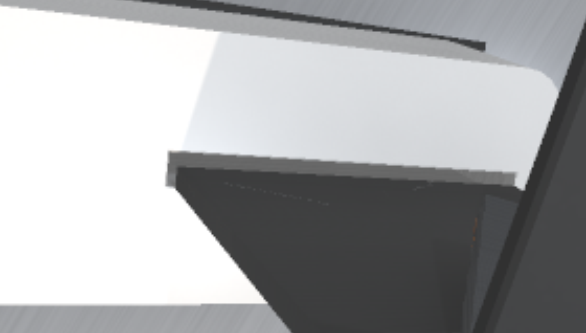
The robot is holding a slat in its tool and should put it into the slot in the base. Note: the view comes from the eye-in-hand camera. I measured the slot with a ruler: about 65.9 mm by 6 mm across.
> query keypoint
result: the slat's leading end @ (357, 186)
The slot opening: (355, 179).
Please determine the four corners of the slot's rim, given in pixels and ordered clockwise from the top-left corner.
(169, 151), (516, 173), (511, 202), (166, 186)
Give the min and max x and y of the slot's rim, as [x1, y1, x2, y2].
[166, 151, 516, 202]
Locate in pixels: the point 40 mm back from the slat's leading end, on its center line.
(446, 251)
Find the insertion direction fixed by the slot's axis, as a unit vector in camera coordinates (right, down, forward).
[-0.48, -0.27, 0.84]
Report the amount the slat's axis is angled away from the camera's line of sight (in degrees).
24°
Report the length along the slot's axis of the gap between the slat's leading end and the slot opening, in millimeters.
1 mm
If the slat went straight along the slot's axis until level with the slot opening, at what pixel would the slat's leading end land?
(354, 184)
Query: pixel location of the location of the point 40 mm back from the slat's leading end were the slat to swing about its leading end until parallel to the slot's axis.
(446, 251)
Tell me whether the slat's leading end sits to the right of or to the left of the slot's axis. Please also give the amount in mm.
0 mm
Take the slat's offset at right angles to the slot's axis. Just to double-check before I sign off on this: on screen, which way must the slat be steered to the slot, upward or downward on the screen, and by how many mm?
Upward, 1 mm
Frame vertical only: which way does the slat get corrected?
Toward the top
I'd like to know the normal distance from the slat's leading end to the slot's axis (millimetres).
1 mm
